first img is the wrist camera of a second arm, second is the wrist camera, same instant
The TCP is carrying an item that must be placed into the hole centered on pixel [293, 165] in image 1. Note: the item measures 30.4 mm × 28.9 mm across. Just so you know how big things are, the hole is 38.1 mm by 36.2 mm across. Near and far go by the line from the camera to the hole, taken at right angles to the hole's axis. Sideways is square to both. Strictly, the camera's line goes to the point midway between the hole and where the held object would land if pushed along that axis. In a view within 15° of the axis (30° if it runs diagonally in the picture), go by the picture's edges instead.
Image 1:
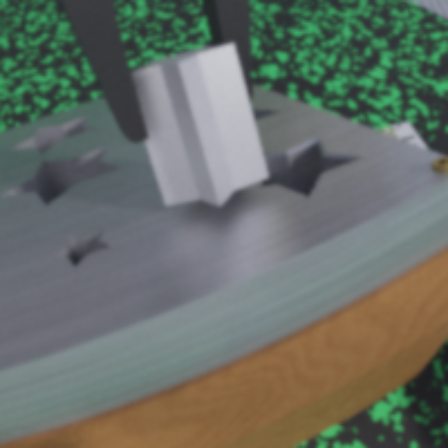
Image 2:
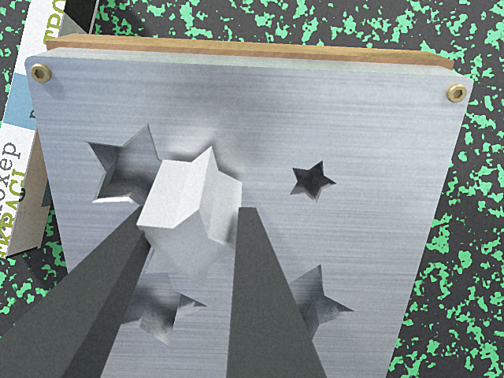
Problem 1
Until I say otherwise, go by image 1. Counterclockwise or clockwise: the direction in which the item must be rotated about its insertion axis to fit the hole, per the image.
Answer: clockwise

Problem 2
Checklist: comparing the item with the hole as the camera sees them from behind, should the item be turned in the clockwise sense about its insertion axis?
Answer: Yes

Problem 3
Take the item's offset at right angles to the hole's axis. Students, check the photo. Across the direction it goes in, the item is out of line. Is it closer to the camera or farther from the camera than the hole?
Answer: Closer

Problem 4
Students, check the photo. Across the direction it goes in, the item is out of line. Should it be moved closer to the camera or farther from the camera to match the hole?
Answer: Farther

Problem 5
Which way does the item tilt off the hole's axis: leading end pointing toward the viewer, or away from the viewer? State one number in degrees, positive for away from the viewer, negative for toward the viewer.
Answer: -5

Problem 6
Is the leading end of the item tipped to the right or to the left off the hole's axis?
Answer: Right
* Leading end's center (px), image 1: [216, 185]
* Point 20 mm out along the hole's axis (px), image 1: [281, 105]
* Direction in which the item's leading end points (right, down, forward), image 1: [0.27, 0.94, 0.21]
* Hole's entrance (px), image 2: [134, 174]
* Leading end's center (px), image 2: [199, 182]
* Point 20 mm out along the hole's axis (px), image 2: [118, 199]
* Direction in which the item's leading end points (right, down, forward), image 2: [0.00, -0.53, 0.85]
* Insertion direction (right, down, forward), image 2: [0.00, -0.45, 0.89]
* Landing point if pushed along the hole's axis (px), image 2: [200, 178]
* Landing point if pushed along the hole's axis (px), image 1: [218, 195]
